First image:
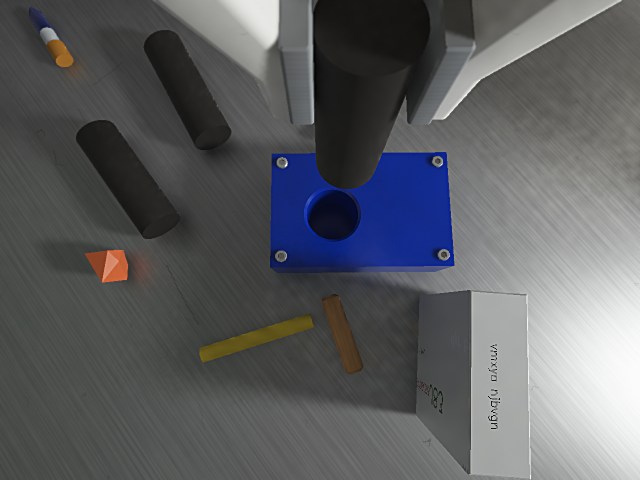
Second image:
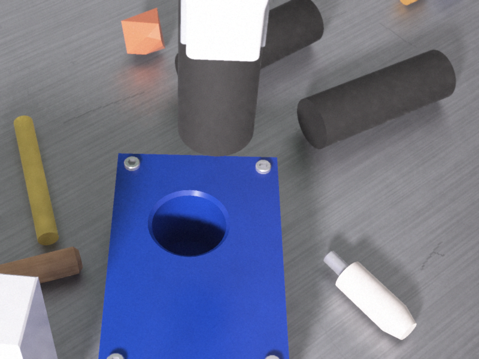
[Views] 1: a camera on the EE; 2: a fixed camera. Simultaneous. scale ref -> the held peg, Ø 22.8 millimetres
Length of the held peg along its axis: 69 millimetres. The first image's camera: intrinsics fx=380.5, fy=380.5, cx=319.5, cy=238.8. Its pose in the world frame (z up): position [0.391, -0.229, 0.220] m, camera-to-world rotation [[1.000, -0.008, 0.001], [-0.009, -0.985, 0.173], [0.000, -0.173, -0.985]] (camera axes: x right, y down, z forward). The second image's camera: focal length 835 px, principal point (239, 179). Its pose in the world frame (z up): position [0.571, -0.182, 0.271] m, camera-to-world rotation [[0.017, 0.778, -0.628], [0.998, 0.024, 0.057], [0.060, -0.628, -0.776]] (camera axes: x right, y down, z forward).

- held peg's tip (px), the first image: (346, 159)
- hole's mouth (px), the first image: (332, 213)
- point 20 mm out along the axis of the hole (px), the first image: (333, 203)
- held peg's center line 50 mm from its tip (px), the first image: (360, 81)
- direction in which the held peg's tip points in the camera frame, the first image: [0.00, 0.17, 0.98]
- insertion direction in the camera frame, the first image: [0.00, 0.17, 0.98]
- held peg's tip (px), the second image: (215, 127)
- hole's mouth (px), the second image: (189, 222)
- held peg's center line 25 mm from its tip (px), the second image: (219, 66)
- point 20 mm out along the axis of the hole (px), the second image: (189, 187)
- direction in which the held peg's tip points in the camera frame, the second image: [-0.06, 0.63, 0.78]
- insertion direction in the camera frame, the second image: [-0.06, 0.63, 0.78]
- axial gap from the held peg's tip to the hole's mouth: 53.6 mm
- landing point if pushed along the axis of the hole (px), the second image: (210, 231)
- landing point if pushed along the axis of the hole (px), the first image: (339, 199)
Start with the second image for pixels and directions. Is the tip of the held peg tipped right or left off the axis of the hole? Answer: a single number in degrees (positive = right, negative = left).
0
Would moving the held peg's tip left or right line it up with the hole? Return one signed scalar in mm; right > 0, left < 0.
-7.4
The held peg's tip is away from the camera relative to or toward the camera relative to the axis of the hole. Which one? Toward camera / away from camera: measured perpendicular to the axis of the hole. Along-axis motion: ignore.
toward
